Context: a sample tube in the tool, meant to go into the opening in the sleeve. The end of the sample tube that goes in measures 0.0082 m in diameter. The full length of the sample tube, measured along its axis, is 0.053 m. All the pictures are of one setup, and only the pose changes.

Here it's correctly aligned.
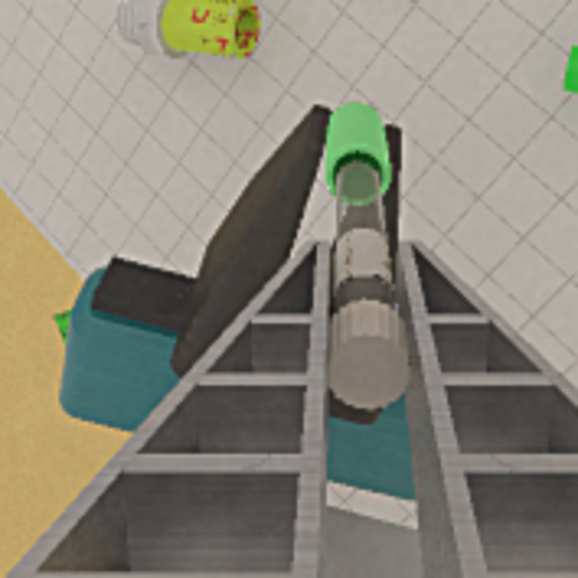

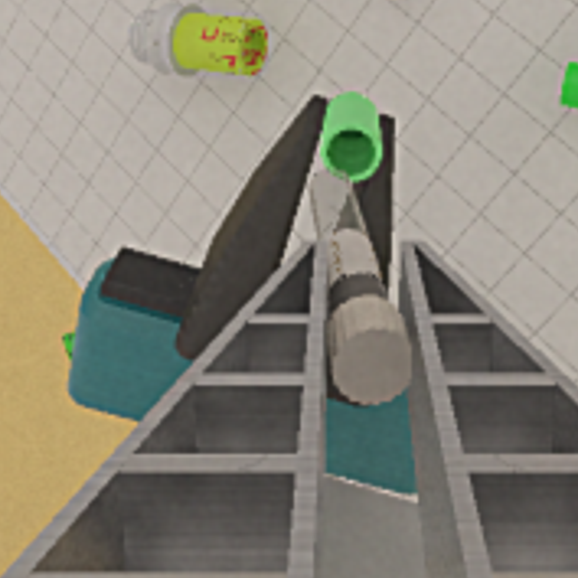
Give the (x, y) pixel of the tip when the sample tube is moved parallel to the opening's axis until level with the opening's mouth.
(331, 162)
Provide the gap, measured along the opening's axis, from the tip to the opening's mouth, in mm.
13

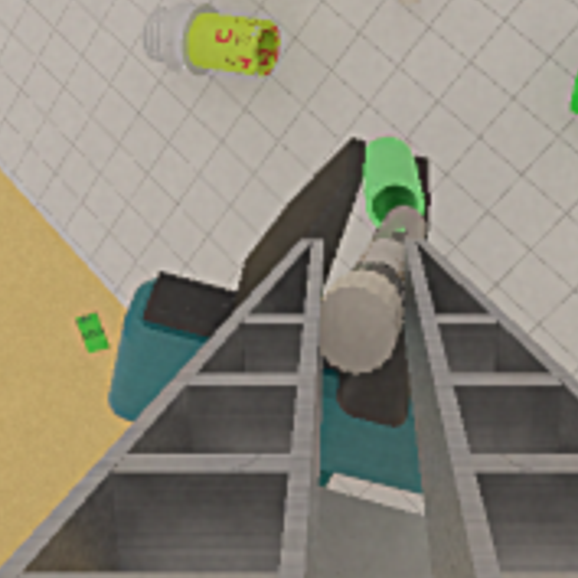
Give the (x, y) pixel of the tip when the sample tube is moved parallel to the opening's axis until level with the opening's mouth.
(397, 182)
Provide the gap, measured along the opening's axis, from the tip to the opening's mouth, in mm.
19

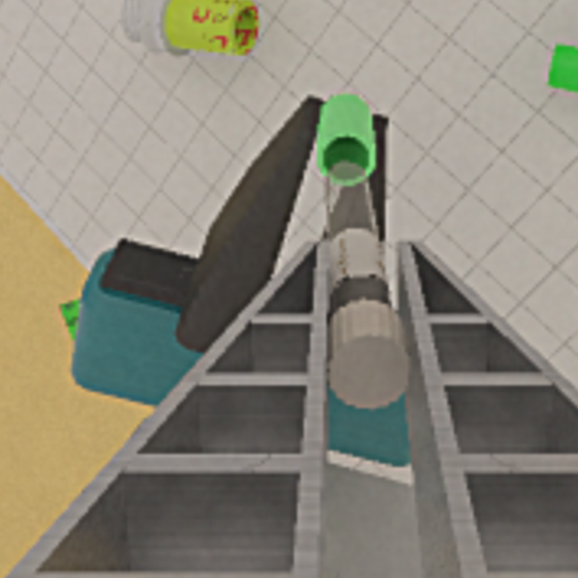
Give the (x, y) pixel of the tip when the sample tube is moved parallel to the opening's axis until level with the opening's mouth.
(345, 146)
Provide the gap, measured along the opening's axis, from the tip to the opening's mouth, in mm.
16

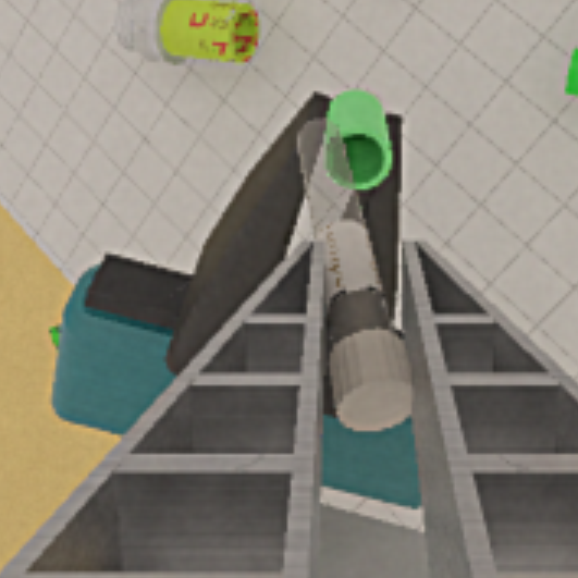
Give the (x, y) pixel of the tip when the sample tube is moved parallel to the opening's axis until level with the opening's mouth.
(318, 132)
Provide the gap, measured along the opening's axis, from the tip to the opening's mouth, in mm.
1

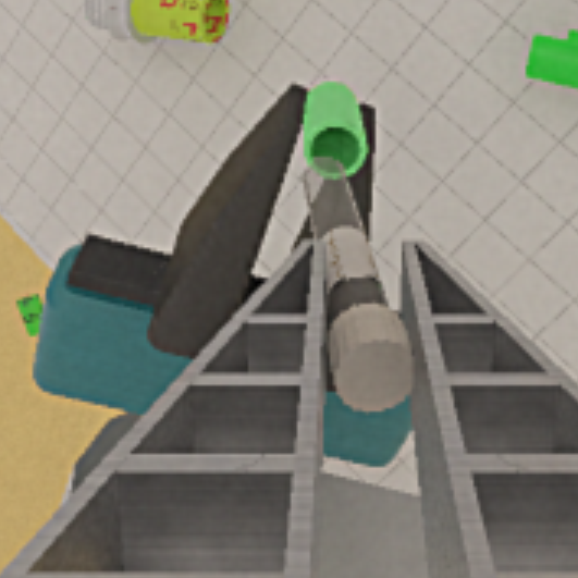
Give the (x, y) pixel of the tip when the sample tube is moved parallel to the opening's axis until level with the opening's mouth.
(322, 155)
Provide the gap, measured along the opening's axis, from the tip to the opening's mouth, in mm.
9

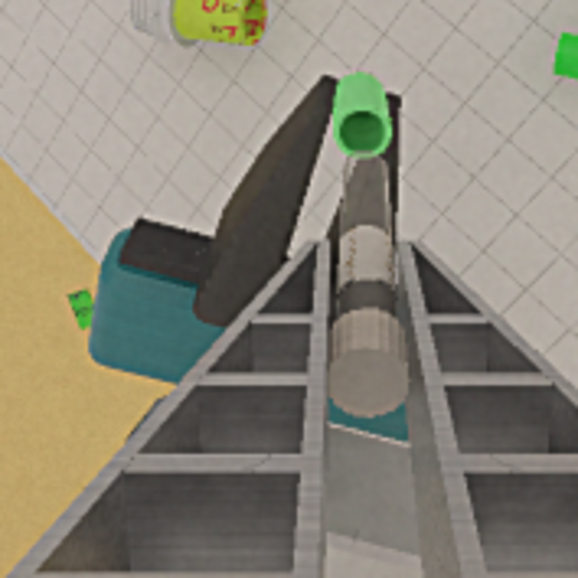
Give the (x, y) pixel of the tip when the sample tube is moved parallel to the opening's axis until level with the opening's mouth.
(362, 126)
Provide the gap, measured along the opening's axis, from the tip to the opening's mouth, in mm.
21

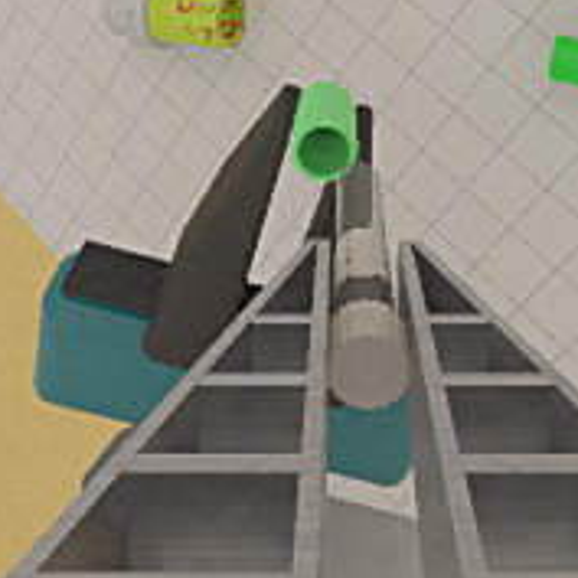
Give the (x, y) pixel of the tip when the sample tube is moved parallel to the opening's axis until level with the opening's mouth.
(357, 176)
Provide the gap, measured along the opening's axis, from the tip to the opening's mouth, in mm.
2
